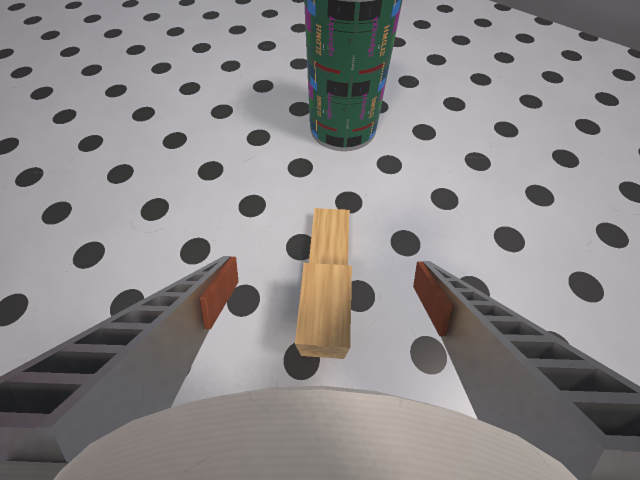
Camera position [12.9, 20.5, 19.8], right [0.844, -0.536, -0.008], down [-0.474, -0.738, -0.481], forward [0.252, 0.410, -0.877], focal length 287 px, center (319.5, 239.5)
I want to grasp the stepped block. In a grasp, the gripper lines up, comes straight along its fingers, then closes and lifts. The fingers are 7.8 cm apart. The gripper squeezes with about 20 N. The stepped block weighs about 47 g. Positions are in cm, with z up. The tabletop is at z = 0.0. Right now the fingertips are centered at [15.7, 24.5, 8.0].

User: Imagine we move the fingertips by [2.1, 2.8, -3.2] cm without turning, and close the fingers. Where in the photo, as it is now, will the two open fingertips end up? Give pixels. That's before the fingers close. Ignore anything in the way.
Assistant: [263, 237] and [394, 240]

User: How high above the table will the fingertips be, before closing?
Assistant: 4.8 cm

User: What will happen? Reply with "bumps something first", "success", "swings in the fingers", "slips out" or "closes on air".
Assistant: closes on air

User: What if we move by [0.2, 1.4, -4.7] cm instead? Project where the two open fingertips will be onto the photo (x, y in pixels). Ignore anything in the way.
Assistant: [251, 280] and [380, 283]

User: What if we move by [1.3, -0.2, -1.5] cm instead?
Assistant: [271, 271] and [429, 275]

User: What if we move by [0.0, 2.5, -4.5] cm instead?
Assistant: [240, 266] and [366, 270]

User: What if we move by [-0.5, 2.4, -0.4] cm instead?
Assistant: [208, 238] and [369, 242]
